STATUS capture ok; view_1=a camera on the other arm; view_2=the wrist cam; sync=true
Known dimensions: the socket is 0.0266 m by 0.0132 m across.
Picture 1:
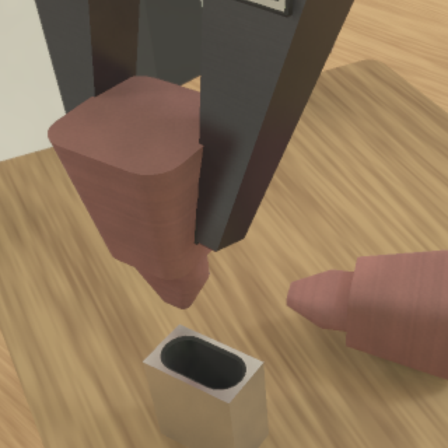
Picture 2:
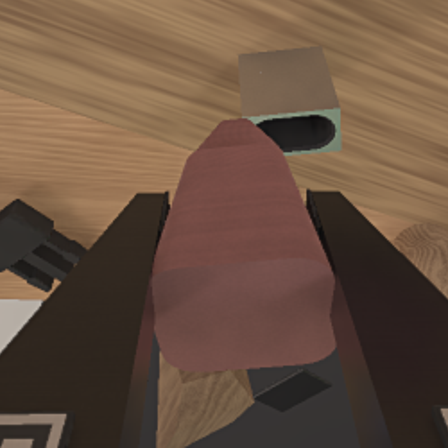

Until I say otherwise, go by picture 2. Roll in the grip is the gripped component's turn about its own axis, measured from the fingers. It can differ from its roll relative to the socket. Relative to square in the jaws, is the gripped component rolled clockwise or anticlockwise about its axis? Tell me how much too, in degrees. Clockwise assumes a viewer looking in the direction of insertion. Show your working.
Across its tip, its midline runs from [218, 126] to [251, 123]
Square in the fingers, that would run from [218, 125] to [251, 125]
So it's rolled about 7° anticlockwise
So: Anticlockwise, 7°
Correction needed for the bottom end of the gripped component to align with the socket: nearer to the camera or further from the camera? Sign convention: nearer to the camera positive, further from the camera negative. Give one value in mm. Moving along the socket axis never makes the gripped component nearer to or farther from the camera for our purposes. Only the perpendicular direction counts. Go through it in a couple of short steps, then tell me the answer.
Picture 2: tip at [235, 125], socket at [292, 134]
Picture 1: tip at [177, 300], socket at [202, 362]
Let g be the gap along the axis, d the offset away from picture 2's camera, and s the offset to the right in picture 2
s ≈ -17.8 mm
In picture 2 it looks -5.5 mm out along the axis: 0.67 g + 0.74 d + 0.05 s = -5.5
In picture 1 it looks 20.3 mm out along the axis: 0.67 g - 0.55 d - 0.5 s = 20.3
Solving: g = 6.8 mm, d = -12.4 mm
So: -12.4
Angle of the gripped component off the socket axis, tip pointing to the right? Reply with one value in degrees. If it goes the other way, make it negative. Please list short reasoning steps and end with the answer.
Tip at [235, 125]
50 mm back along its center line: [241, 268]
If it were straight, that would be at [241, 268]
The difference has a component of 0.0 px to the left
At about 4.31 px/mm, that's 0.0 / 4.31 = 0.0 mm
Its back end leans asin(0.0 / 50) = 0° that way
So: 0
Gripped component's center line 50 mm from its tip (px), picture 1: [151, 163]
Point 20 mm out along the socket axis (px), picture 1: [195, 315]
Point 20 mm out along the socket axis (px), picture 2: [300, 180]
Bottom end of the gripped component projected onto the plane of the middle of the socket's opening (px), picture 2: [234, 111]
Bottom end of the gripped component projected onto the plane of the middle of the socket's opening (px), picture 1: [180, 316]
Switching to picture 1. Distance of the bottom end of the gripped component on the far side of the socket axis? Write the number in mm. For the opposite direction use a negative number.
+21.3
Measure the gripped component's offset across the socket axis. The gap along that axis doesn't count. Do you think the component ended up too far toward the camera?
No
